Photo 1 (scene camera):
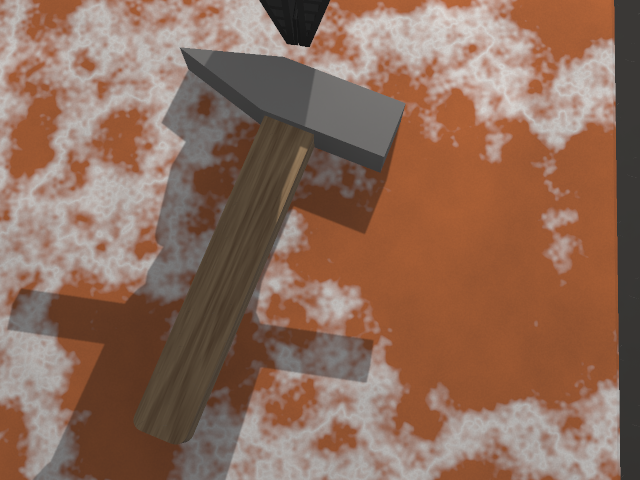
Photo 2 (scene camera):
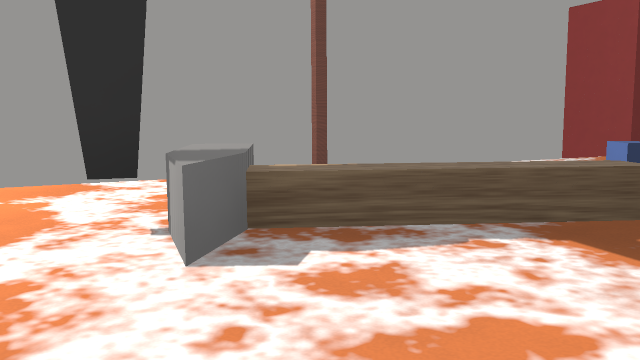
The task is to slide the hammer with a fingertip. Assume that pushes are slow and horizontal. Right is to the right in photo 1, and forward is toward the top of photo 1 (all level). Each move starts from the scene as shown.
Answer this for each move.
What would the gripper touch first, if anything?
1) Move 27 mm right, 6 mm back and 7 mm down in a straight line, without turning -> Nothing
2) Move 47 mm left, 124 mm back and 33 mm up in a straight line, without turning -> The hammer
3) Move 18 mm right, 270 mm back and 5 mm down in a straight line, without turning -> The hammer
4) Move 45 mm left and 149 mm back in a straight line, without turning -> The hammer
